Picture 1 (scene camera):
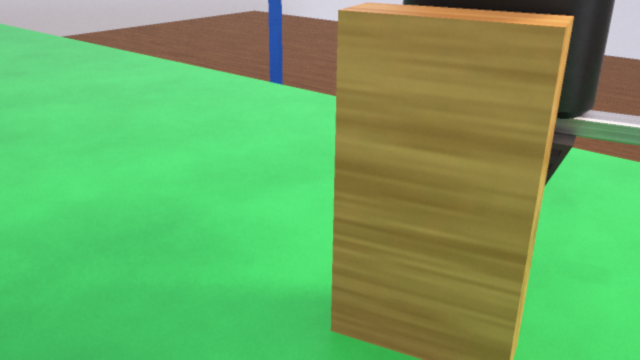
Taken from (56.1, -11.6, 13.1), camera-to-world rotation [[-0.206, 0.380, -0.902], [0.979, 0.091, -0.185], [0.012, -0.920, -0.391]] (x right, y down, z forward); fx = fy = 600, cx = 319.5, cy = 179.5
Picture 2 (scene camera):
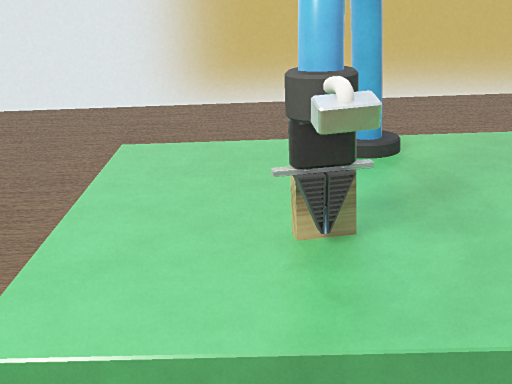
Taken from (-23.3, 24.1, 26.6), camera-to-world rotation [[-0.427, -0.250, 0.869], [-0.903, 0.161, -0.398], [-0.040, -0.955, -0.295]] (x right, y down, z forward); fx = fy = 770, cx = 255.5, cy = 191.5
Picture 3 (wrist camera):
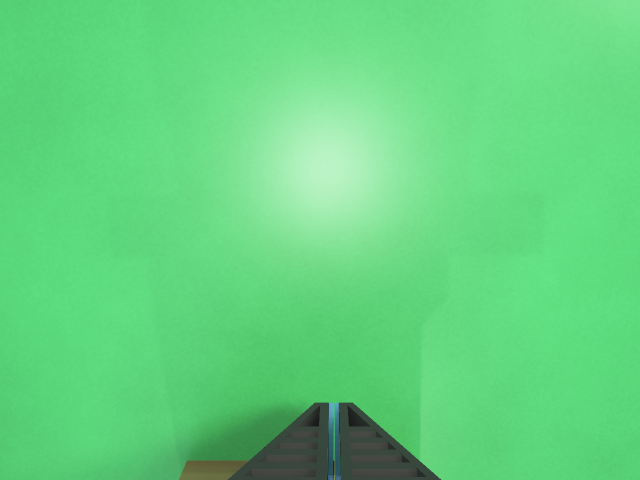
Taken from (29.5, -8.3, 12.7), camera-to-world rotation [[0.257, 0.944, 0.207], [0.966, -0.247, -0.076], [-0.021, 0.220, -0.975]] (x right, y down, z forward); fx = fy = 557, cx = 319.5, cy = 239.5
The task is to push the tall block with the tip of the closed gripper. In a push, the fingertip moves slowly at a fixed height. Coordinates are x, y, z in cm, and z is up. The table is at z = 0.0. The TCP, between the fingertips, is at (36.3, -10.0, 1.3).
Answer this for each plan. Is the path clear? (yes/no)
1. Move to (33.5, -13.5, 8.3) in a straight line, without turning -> yes
